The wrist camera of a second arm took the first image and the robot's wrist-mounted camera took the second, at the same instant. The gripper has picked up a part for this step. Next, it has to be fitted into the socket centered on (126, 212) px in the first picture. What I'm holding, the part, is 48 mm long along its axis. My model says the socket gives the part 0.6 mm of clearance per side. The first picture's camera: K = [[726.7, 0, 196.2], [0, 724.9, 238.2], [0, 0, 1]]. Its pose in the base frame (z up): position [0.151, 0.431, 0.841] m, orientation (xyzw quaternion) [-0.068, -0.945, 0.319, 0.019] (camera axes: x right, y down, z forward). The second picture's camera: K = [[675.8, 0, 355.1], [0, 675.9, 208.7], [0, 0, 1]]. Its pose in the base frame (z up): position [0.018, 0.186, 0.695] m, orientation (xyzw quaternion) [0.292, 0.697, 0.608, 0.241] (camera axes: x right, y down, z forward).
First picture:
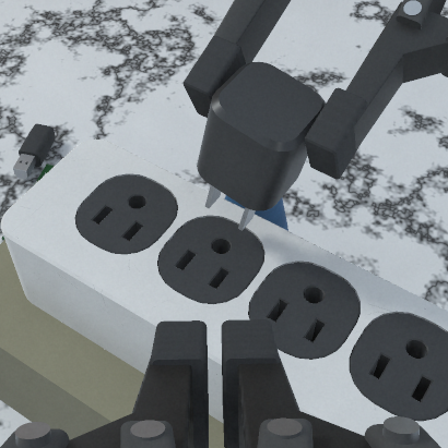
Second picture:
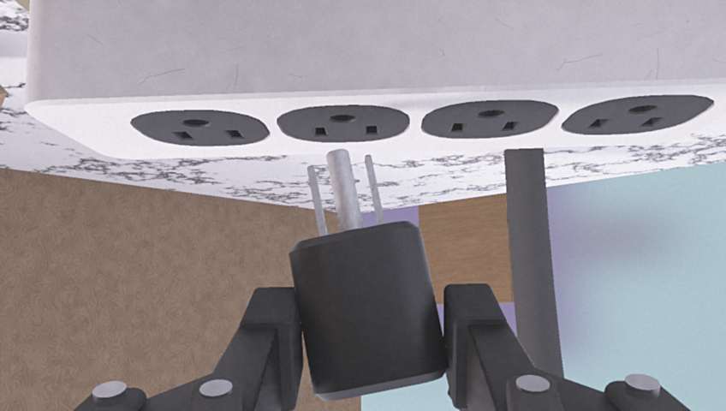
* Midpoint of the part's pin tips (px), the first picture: [237, 202]
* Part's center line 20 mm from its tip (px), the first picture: [250, 164]
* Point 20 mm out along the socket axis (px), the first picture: [121, 172]
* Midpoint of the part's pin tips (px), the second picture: [338, 157]
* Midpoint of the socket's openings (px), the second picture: [203, 130]
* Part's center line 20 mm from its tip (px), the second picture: [356, 249]
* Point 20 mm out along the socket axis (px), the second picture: [202, 212]
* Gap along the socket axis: 11.3 mm
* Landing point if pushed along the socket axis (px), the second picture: [337, 106]
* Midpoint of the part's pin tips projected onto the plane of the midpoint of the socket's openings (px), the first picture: [236, 224]
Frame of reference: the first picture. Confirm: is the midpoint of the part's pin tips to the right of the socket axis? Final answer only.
Yes
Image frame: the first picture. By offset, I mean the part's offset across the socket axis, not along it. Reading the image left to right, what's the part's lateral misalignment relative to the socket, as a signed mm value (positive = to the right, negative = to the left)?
+36.3 mm
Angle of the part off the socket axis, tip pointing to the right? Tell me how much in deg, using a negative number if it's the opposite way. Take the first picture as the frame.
-8
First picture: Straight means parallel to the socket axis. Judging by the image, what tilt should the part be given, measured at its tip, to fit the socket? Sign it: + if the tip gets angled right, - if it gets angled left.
8°
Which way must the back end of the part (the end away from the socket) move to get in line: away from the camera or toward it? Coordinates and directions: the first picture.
Away from the camera
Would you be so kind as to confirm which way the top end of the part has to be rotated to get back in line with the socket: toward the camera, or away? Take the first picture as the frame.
Away
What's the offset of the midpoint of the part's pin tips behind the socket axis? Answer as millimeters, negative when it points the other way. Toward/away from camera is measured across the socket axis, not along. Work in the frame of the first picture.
-7.2
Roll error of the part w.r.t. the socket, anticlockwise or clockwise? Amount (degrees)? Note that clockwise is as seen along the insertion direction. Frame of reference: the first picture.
1° clockwise
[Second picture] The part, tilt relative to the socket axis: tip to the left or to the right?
Left
